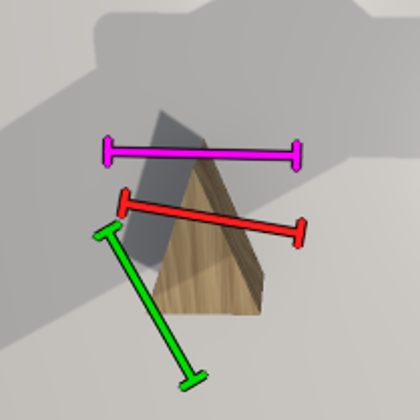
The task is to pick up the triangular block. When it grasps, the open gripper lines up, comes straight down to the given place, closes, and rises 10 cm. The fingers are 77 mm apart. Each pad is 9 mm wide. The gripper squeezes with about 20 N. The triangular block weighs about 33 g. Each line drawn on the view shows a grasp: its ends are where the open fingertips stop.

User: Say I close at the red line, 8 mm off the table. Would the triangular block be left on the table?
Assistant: No.
